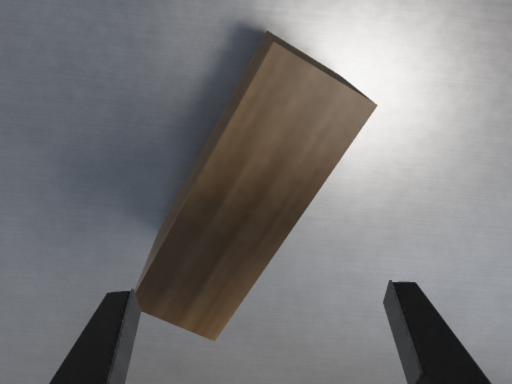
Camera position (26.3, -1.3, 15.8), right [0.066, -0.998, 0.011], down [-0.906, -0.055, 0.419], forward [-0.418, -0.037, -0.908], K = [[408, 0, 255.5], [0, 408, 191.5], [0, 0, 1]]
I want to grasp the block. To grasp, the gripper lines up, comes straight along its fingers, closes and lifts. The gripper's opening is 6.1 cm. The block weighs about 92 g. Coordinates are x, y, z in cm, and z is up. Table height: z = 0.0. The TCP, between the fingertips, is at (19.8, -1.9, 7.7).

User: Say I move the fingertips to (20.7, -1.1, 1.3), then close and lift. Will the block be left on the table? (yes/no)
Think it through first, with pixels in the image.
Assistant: Open fingertips: (157, 168) and (318, 163)
Their height above the table: 1.3 cm
Way in: clear.
The fingers overlap it by 3.8 cm from their tips.
Width at the pads: 4.8 cm
Once gripped, the pads press on it about 20° from head-on.
Weight: about 92 g
Center of mass: (241, 184)
The pads can hold that.
Answer: no
